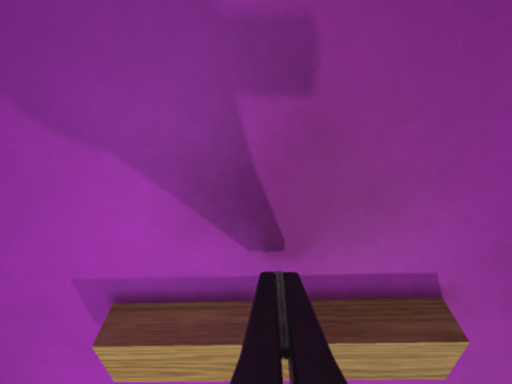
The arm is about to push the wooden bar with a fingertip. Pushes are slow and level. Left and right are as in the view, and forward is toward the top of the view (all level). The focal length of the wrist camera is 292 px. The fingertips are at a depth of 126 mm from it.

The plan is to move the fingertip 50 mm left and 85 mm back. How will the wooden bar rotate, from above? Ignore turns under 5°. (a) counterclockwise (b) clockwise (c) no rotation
a
